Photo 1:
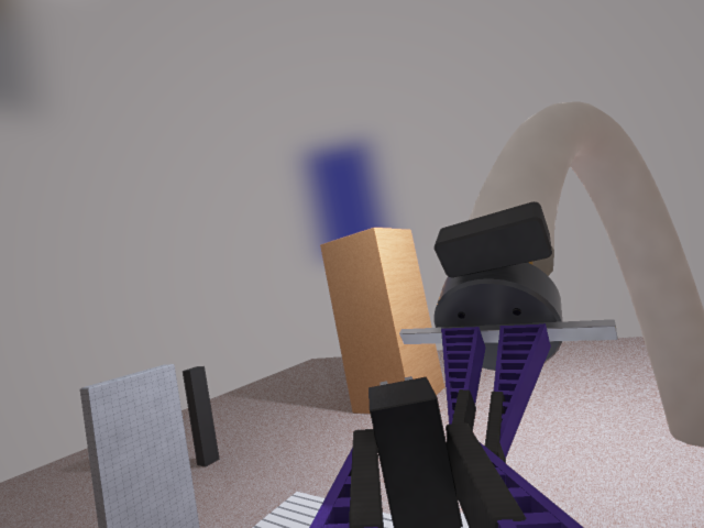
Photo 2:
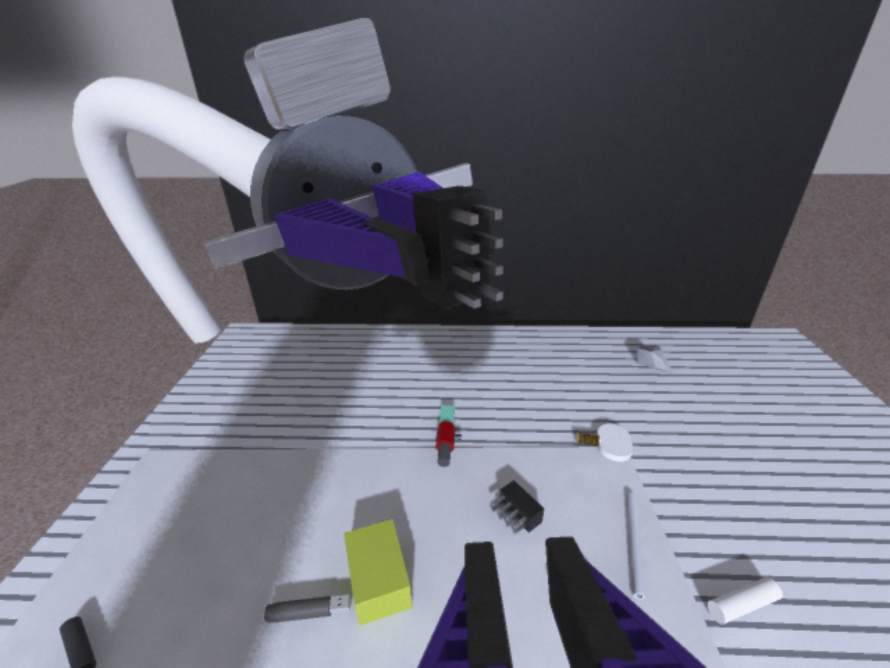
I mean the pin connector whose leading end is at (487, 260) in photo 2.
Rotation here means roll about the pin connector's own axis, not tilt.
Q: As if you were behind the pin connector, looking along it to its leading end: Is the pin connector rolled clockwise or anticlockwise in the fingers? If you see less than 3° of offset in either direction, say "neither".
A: Anticlockwise
